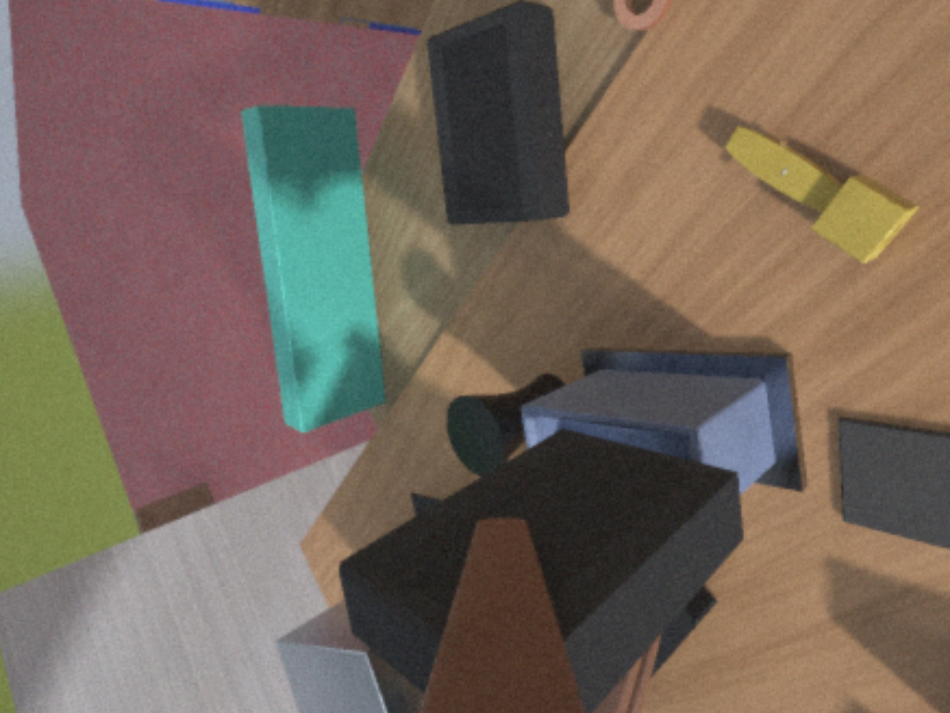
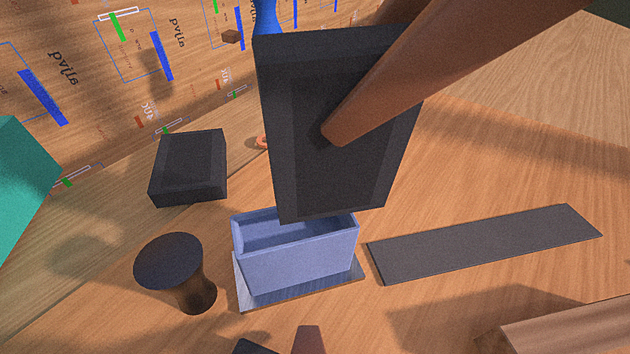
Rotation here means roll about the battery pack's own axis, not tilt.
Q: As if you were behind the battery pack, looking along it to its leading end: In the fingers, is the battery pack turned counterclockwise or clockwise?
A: counterclockwise
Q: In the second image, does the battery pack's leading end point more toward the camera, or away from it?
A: away
